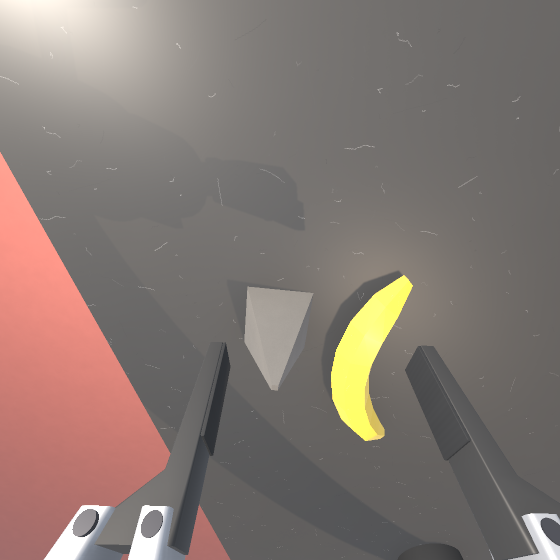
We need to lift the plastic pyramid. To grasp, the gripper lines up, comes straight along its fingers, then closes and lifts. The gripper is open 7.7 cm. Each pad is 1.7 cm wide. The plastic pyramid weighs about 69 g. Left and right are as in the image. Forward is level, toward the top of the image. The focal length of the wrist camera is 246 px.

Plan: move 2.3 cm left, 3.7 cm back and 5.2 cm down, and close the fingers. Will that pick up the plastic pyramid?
Yes.
